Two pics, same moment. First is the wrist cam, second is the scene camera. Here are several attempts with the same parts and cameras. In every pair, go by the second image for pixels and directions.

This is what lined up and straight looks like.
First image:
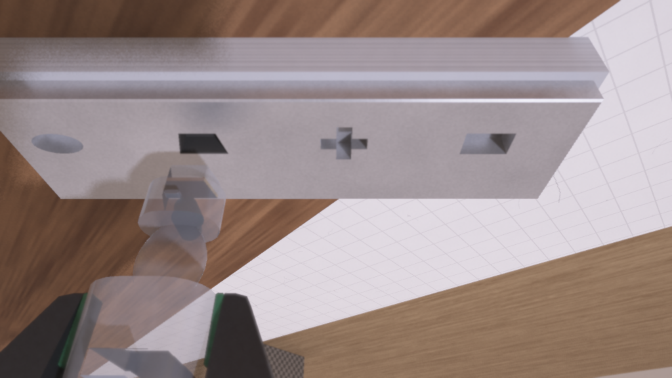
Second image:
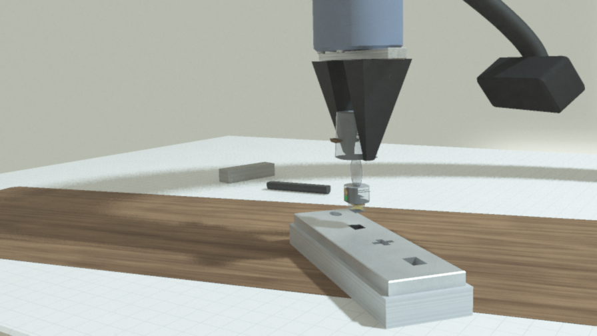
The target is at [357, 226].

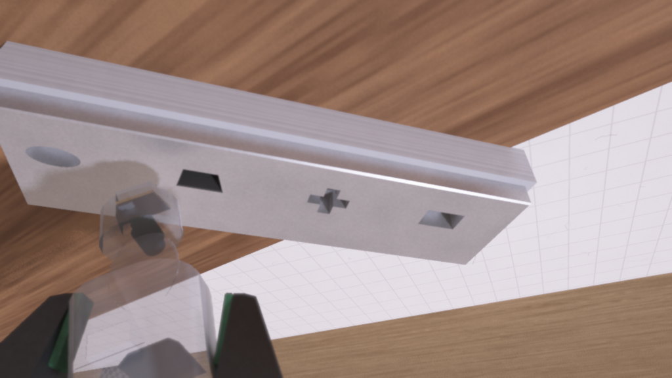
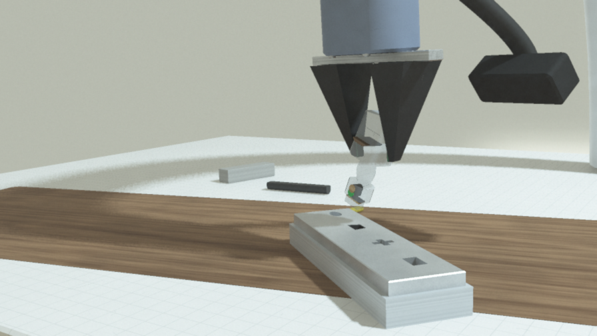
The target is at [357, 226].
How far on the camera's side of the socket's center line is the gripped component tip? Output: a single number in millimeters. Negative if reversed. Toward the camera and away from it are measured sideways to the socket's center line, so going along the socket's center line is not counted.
-14.2
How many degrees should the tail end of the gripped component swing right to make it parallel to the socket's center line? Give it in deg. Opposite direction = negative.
-18
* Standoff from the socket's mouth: 11.0 mm

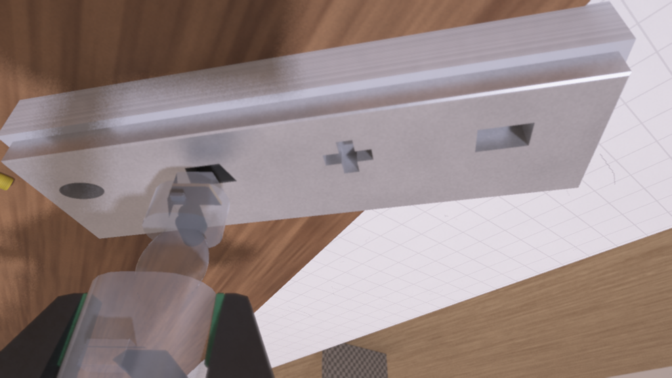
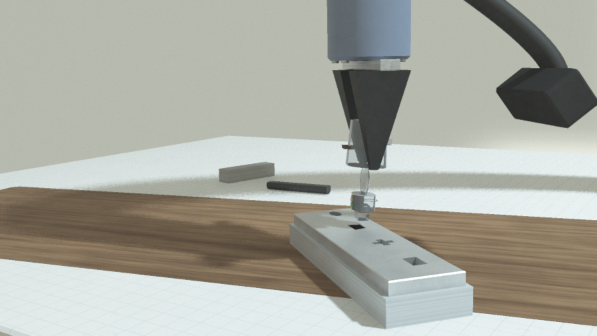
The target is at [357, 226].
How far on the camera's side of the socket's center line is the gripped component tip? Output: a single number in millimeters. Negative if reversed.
-1.6
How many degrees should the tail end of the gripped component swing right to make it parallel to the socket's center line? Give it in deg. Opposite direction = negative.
-5
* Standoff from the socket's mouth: 4.6 mm

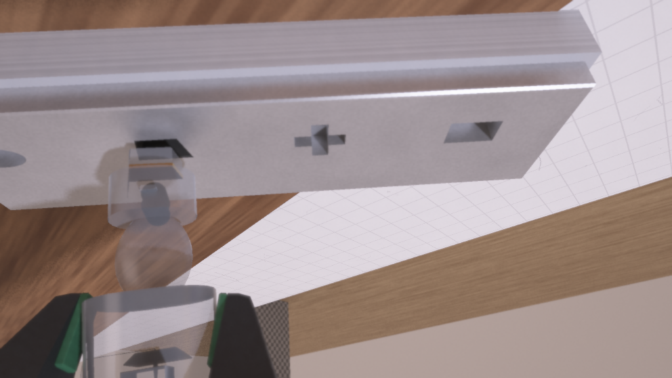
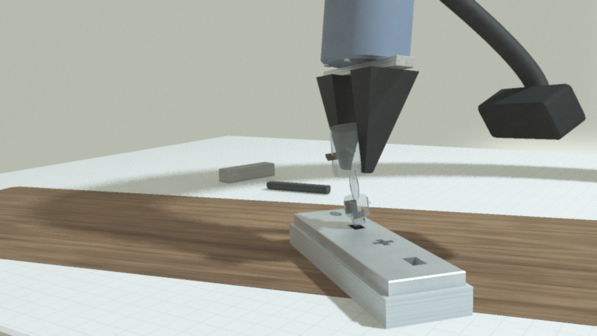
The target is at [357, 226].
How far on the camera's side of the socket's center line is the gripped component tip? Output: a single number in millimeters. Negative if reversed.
-1.6
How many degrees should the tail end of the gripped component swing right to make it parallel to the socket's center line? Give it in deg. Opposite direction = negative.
5
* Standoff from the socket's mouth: 2.4 mm

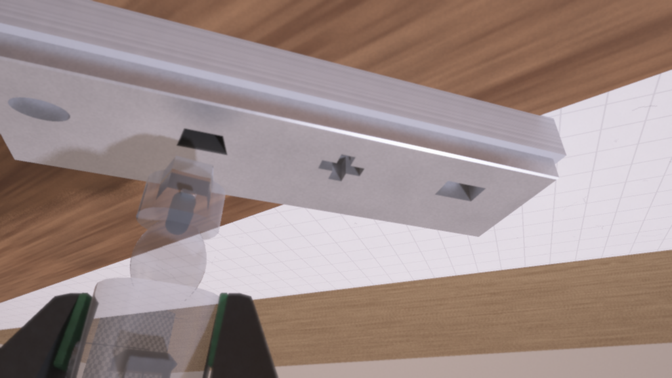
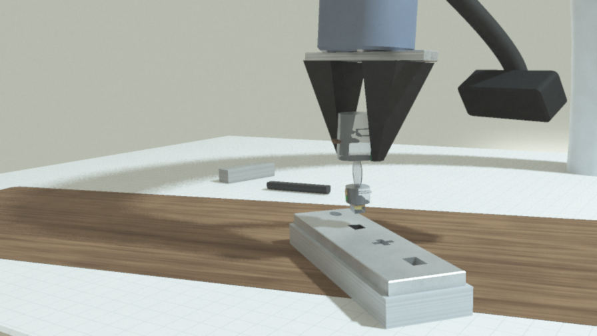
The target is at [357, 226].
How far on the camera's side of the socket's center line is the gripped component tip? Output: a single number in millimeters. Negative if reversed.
-1.4
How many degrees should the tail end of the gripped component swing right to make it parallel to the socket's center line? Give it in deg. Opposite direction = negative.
0
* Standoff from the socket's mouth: 9.7 mm

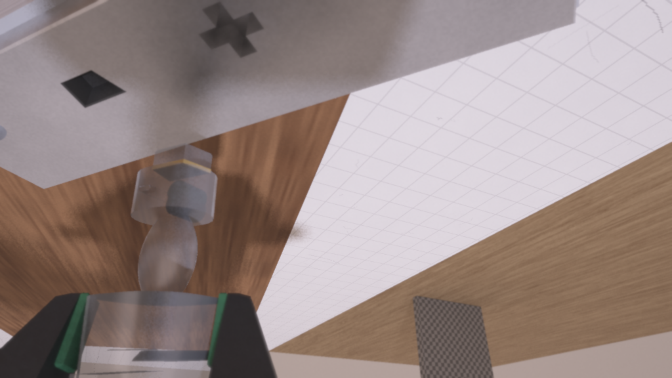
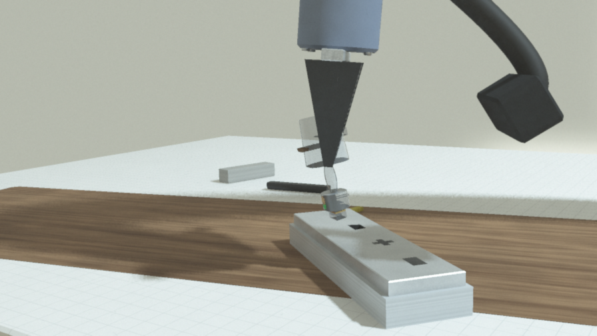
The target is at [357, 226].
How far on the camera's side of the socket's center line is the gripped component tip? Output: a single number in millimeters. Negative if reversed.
19.6
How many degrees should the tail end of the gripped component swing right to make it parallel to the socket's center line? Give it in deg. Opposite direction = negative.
10
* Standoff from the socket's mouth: 10.8 mm
